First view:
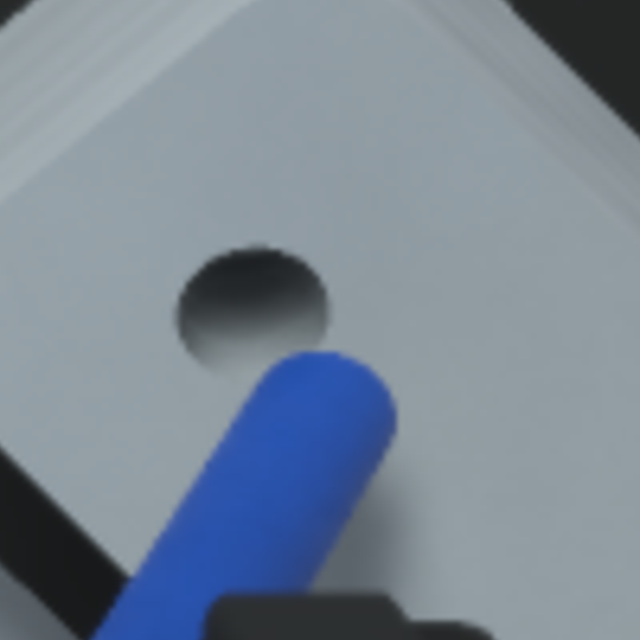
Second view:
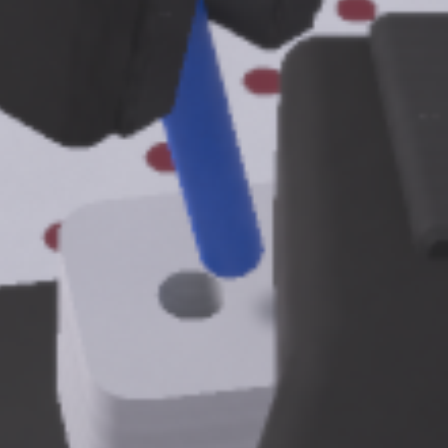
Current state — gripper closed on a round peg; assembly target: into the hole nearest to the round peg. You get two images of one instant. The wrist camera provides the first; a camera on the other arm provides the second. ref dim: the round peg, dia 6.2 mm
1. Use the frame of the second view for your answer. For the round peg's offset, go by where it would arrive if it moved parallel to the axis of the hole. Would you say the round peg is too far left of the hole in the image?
No

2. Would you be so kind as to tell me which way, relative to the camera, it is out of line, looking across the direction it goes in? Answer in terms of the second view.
Away from the camera

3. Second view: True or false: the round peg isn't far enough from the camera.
False

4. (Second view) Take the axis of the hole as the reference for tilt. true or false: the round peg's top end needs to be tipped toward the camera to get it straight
false

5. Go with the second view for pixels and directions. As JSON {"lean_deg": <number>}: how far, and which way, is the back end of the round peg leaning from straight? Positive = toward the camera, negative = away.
{"lean_deg": 13}

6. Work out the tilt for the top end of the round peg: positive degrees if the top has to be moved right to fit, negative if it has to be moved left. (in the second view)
+10°

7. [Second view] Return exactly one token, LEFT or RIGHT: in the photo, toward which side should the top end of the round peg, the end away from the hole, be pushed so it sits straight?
RIGHT

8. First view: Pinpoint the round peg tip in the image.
(324, 414)

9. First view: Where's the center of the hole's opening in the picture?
(252, 314)

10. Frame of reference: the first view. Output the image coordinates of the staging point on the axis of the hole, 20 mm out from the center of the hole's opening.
(284, 501)

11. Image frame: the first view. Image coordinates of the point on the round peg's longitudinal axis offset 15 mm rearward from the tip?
(247, 541)

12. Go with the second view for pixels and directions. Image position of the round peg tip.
(232, 252)

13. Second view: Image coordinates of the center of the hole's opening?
(191, 295)

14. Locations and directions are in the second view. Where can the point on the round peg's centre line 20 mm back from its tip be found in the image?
(202, 139)

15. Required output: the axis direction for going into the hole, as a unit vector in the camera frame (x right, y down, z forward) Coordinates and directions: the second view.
[0.01, 0.74, 0.68]

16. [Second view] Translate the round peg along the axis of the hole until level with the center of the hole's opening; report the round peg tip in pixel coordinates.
(229, 288)

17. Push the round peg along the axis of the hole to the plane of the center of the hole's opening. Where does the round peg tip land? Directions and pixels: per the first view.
(314, 368)

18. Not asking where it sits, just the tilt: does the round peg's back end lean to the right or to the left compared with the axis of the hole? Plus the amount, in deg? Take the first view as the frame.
15° left
